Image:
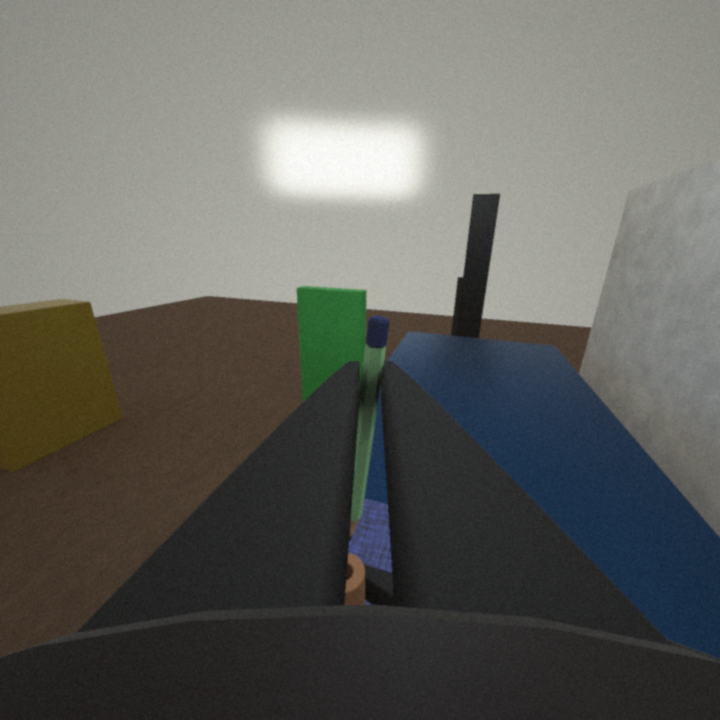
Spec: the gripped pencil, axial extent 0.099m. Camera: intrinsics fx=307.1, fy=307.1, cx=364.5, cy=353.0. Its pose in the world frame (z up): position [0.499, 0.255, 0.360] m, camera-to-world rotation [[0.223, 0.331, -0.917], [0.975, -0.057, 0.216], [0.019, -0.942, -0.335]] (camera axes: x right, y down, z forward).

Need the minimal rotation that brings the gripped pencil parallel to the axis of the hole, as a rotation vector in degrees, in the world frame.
[6, -2, 0]

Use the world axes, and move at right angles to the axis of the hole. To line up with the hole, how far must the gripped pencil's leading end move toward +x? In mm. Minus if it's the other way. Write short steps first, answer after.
Move to the right ≈ -2.7 mm, along [0.14, 0.99, 0.02]
Move away from the viewer ≈ 2.3 mm, along [-0.99, 0.14, -0.01]
x: -2.7 × 0.14 + 2.3 × -0.99 = -2.7 mm
Answer: -2.7

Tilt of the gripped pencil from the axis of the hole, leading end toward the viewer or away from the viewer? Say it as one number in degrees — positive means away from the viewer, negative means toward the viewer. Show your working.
If it were straight, the gripped pencil would be seen about 40° from end-on
It's seen about 40° from end-on
Its tail end leans 40 - 40 = 0°
Answer: 0

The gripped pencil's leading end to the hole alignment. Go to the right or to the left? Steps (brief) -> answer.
Leading end at [349, 540], hole at [344, 571]
Gap along the axis ≈ 21.7 mm
Pushed straight in, it lands at [350, 575]
Its miss has a component of 6.0 px to the right
Scale that way ≈ 2.18 px/mm
Offset = 6.0 / 2.18 = 2.8 mm
Answer: Left

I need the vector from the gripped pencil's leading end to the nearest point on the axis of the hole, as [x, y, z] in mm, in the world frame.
[-2.6, -2.4, -0.1]

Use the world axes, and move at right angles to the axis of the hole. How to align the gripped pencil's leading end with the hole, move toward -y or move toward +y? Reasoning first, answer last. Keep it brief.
Move to the right ≈ -2.7 mm, along [0.14, 0.99, 0.02]
Move away from the viewer ≈ 2.3 mm, along [-0.99, 0.14, -0.01]
y: -2.7 × 0.99 + 2.3 × 0.14 = -2.4 mm
Answer: -y

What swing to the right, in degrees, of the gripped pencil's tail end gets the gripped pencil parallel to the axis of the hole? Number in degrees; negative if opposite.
-7

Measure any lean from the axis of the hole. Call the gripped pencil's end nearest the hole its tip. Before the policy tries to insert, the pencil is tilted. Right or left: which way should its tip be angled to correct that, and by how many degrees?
Right, 7 degrees

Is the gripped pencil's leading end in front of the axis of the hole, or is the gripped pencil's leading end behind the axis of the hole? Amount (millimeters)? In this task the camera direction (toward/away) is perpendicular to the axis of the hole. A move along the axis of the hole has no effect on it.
2.3 mm in front

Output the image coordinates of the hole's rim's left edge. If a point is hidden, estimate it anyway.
[335, 571]

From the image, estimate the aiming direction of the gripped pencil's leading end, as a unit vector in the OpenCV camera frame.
[-0.11, 0.94, 0.33]

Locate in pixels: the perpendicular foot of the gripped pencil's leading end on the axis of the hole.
[343, 536]

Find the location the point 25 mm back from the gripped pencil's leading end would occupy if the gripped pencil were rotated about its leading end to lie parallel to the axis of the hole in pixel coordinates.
[348, 494]
